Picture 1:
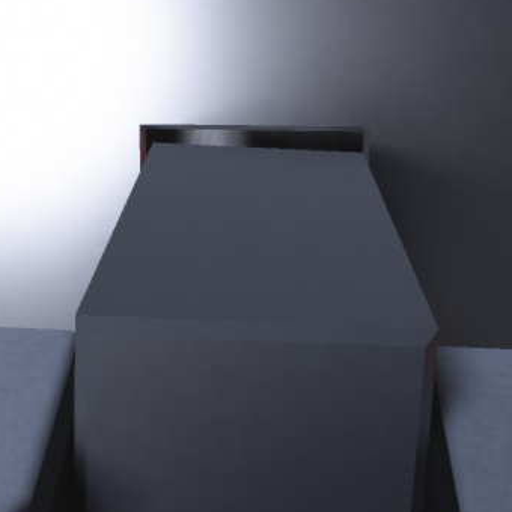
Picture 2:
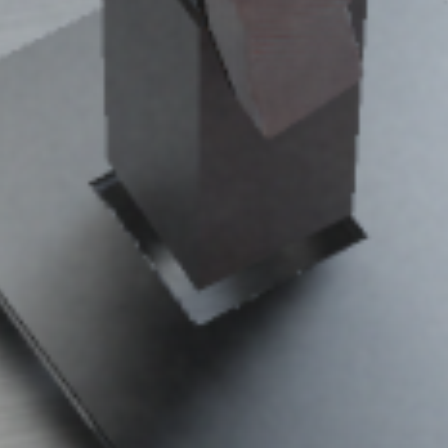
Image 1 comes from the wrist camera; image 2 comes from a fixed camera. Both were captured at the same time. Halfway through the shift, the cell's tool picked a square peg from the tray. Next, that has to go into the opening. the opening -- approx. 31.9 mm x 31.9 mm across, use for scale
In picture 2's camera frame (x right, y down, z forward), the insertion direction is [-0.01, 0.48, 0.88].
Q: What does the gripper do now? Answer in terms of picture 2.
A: Twist the square peg 2.2 degrees counterclockwise, as seen from its rear end. Then guide it straight in.

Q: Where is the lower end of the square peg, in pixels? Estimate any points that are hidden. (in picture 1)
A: x=253, y=246

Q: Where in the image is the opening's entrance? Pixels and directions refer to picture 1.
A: x=254, y=237

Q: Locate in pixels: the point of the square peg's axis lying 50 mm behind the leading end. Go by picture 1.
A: x=252, y=375

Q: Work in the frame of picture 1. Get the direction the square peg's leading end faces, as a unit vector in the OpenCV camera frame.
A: [-0.05, -0.26, 0.96]

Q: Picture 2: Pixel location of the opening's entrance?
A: x=227, y=209

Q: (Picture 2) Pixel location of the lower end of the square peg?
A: x=229, y=190

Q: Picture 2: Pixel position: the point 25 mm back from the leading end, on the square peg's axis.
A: x=230, y=105

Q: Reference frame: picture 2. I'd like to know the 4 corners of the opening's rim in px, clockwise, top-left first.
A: x=94, y=184, x=255, y=100, x=362, y=235, x=199, y=322

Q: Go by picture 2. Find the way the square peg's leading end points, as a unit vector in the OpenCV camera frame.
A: [0.02, 0.45, 0.89]

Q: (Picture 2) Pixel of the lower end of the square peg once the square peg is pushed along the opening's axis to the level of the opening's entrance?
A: x=227, y=209

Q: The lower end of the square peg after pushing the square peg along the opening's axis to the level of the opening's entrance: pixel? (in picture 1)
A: x=254, y=237

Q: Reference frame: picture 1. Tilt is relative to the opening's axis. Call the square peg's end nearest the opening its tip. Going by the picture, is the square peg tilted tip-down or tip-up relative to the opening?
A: tip-up

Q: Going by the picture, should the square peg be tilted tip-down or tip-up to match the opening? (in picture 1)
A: tip-down
